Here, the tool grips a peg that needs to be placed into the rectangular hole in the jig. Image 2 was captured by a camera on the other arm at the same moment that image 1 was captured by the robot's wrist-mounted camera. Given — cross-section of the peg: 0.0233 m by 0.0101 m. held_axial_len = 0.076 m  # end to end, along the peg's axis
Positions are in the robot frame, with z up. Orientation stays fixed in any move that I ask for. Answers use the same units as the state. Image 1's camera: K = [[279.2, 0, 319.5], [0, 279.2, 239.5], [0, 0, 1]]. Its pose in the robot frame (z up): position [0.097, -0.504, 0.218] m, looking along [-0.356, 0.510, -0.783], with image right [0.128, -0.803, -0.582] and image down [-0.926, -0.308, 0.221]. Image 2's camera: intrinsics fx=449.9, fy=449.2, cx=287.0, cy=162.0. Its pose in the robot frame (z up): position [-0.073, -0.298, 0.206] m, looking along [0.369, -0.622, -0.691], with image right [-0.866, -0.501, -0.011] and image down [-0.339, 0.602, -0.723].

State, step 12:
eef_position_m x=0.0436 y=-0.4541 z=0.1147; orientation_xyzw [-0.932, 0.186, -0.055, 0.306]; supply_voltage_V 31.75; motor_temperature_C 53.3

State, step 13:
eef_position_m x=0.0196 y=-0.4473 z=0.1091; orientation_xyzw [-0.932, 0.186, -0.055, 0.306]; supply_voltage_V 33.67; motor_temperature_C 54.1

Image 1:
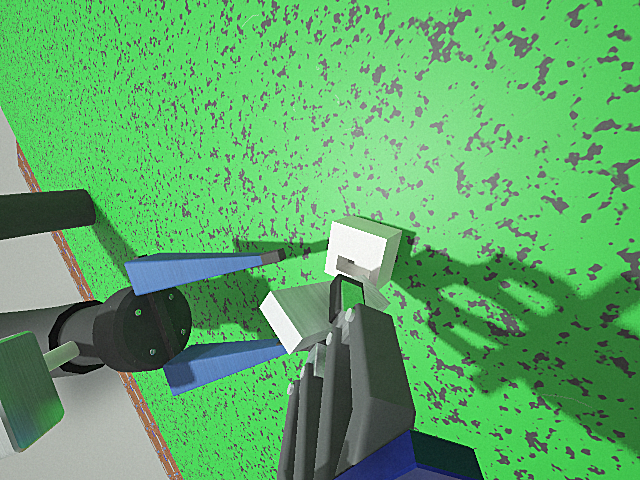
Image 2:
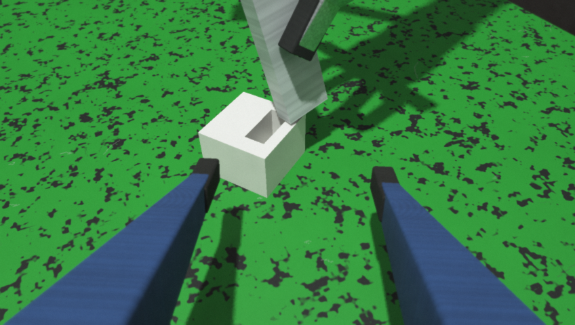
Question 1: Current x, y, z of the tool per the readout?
x=0.0196 y=-0.4473 z=0.1091
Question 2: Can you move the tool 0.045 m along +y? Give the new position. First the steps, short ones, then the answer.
Now at x=0.0196 y=-0.4473 z=0.1091
Move by x=0.0000 y=0.0450 z=0.0000
x: 0.0196 + 0.0000 = 0.0196
y: -0.4473 + 0.0450 = -0.4023
z: 0.1091 + 0.0000 = 0.1091
Answer: x=0.0196 y=-0.4023 z=0.1091
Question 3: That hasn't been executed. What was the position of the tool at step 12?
x=0.0436 y=-0.4541 z=0.1147
